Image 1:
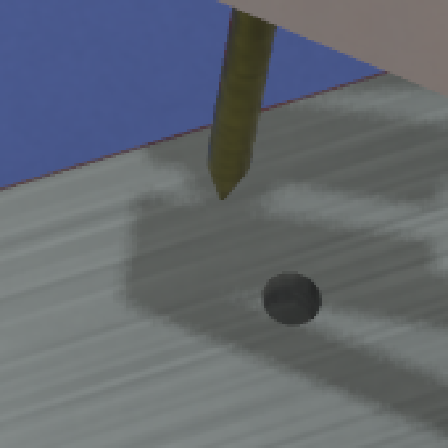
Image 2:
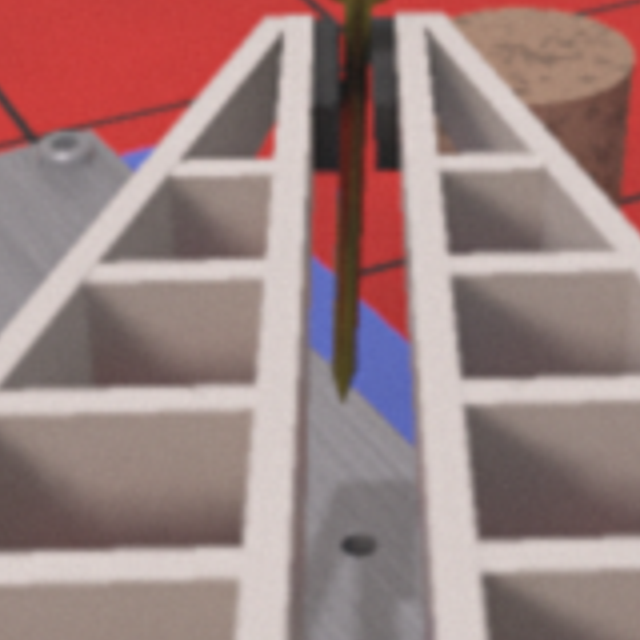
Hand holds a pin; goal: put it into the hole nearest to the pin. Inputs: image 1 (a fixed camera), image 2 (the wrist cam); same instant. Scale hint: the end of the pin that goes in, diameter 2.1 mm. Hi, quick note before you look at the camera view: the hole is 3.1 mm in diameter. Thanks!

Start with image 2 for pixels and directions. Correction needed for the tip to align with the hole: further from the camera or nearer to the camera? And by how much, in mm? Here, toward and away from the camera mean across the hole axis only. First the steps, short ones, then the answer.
Image 2: tip at [342, 403], hole at [359, 545]
Image 1: tip at [222, 197], hole at [291, 298]
Let g be the gap along the axis, d the offset away from image 2's camera, and s the offset to the right in image 2
s ≈ -1.0 mm
In image 2 it looks 11.5 mm out along the axis: 0.78 g + 0.63 d = 11.5
In image 1 it looks -4.3 mm across the axis (right is positive): -1.0 d - 0.09 s = -4.3
Solving: g = 11.2 mm, d = 4.4 mm
Answer: 4.4 mm nearer
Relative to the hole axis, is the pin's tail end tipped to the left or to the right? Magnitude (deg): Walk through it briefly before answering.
Tip at [342, 403]
30 mm back along its center line: [355, 70]
If it were straight, that would be at [332, 69]
The difference has a component of 23.8 px to the right
At about 13.52 px/mm, that's 23.8 / 13.52 = 1.8 mm
Its tail end leans asin(1.8 / 30) = 3° that way, so its tip points to the left
Answer: 3° right
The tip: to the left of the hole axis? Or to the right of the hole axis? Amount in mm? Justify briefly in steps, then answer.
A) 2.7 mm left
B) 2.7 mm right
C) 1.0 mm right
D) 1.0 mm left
Tip at [342, 403], hole at [359, 545]
Gap along the axis ≈ 11.2 mm
Pushed straight in, it lands at [345, 512]
Its miss has a component of 12.5 px to the left
Scale that way ≈ 12.01 px/mm
Offset = 12.5 / 12.01 = 1.0 mm
Answer: D
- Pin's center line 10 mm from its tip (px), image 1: [242, 82]
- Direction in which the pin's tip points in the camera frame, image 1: [-0.02, 0.59, 0.81]
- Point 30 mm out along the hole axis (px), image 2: [350, 230]
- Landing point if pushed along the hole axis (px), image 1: [202, 303]
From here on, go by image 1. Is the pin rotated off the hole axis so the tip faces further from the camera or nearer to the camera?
Nearer
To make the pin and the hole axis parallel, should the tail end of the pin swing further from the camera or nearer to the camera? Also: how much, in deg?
3° nearer
